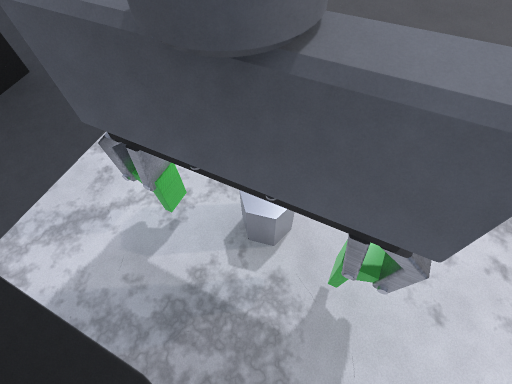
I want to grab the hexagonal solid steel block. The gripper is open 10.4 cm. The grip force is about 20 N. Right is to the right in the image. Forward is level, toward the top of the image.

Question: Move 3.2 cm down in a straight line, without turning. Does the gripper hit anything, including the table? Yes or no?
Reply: Yes
